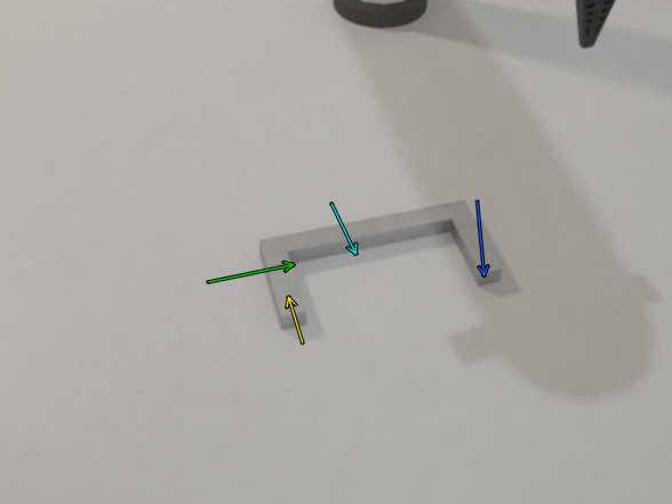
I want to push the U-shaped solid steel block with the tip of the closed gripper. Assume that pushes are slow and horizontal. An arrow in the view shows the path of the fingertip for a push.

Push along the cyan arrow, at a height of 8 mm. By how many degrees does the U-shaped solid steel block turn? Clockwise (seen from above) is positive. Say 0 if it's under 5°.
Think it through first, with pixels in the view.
The push goes from [331, 203] to [355, 253].
In the view, it goes mostly down.
The center of mass is at [373, 248].
The push's line passes left of the center of mass.
Pushing down, left of the center of mass, turns it counterclockwise.
Answer: -15
